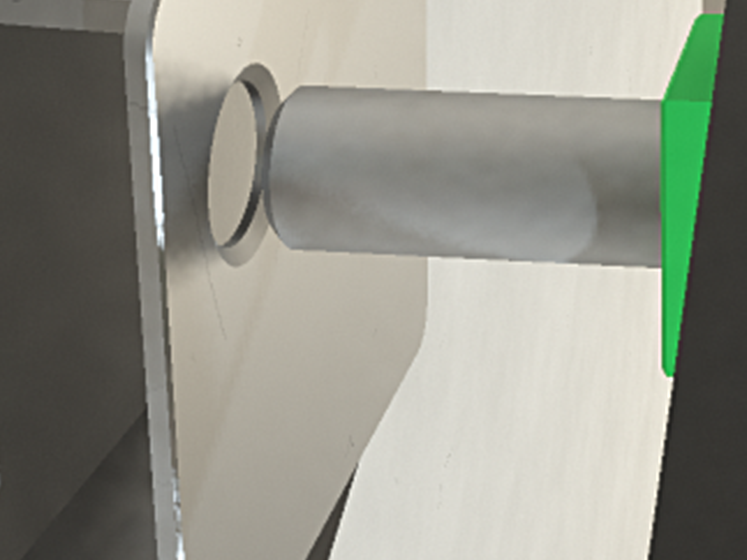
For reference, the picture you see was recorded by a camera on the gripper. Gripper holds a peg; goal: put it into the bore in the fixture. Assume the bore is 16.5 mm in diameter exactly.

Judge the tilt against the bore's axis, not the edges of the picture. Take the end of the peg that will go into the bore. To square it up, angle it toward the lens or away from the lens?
Toward the lens
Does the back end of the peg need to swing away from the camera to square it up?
Yes
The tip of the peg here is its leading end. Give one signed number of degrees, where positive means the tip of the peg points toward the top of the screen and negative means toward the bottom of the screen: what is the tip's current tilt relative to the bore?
-2
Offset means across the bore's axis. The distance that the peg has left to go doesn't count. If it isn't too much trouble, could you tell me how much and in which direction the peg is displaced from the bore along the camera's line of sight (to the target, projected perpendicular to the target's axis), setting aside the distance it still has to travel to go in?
1.0 mm away from the camera
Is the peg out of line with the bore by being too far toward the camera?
No
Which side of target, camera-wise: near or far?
Far.
